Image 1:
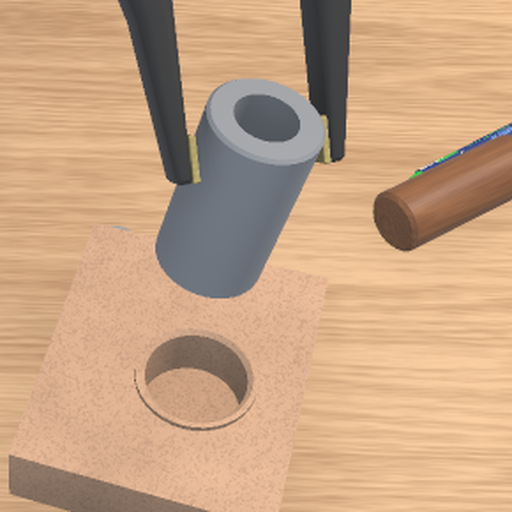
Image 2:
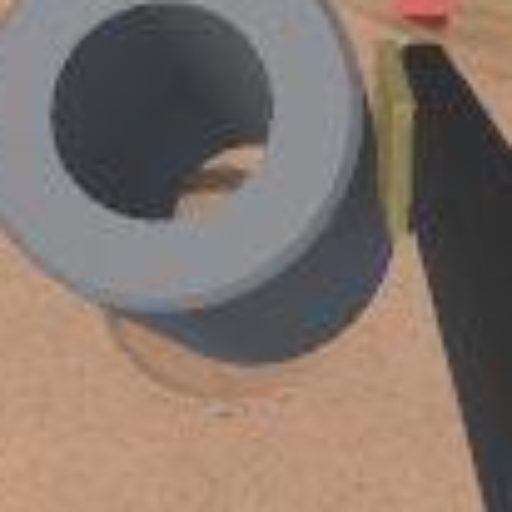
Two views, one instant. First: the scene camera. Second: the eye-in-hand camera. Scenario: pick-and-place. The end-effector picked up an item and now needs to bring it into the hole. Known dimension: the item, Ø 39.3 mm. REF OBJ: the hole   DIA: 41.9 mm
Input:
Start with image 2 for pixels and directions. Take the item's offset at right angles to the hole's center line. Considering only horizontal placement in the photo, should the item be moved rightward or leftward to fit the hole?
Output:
It should be moved leftward.
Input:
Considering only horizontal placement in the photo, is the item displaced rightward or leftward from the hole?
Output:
It's displaced rightward.
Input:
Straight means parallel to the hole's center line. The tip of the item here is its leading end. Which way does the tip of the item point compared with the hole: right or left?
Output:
Right
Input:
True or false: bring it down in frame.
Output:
False
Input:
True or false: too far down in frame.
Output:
True
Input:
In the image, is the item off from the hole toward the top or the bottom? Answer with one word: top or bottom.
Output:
bottom
